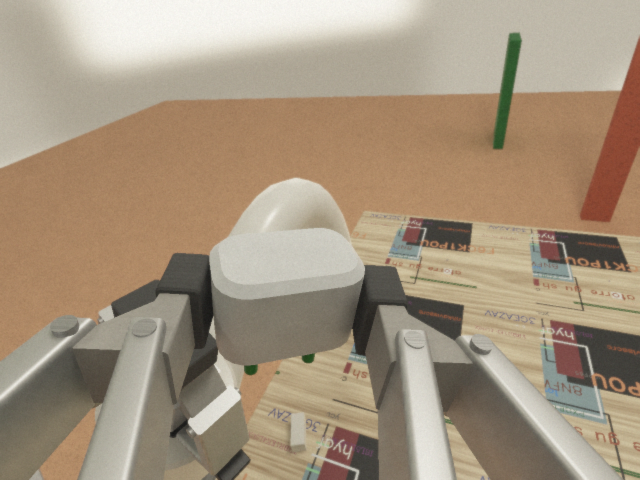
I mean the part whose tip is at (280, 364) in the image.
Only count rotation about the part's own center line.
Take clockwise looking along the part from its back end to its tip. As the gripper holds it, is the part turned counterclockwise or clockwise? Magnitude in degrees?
Counterclockwise, 16°
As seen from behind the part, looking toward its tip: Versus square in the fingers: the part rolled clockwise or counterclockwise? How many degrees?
Counterclockwise, 16°
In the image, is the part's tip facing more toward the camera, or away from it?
Away
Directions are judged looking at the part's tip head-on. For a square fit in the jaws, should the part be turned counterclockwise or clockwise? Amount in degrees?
Counterclockwise, 16°
